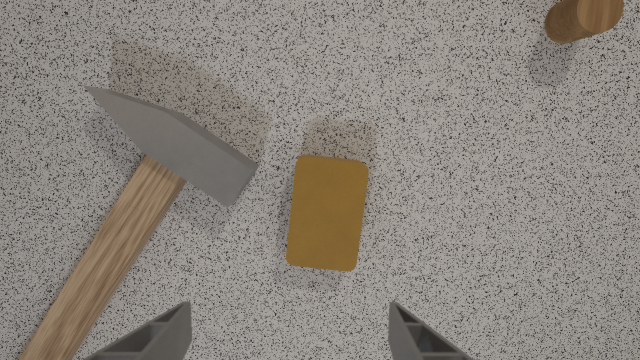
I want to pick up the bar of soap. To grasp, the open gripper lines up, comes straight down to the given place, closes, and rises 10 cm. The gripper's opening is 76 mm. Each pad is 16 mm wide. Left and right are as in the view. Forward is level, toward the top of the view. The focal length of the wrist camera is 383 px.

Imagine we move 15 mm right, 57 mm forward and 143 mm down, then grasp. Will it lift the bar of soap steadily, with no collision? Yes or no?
No

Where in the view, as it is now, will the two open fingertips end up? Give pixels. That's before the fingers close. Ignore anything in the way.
(271, 147) and (374, 148)
